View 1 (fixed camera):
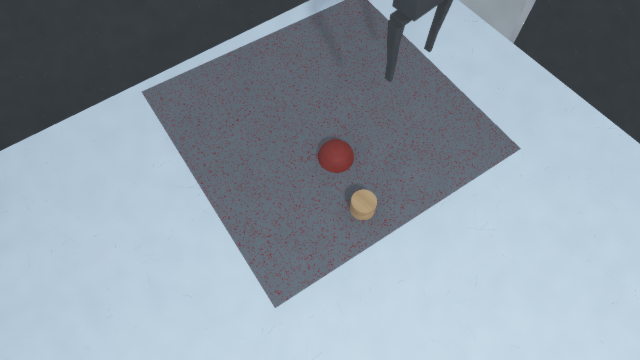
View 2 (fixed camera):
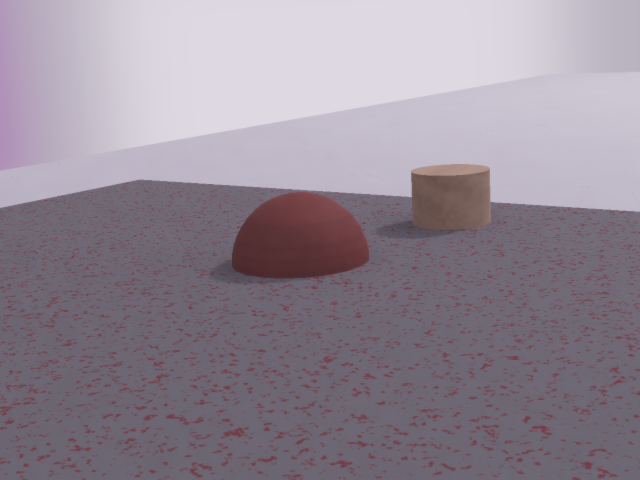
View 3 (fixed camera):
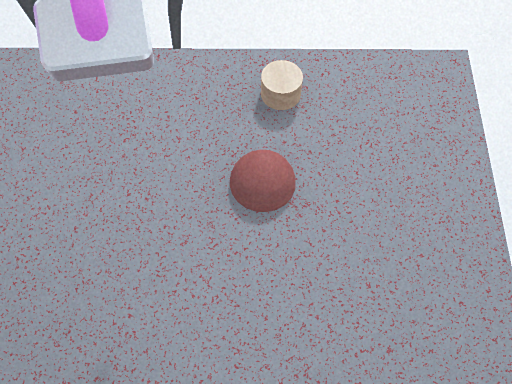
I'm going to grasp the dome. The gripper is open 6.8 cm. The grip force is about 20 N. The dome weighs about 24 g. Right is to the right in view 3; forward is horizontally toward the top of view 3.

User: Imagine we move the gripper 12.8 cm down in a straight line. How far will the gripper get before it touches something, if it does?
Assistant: All the way
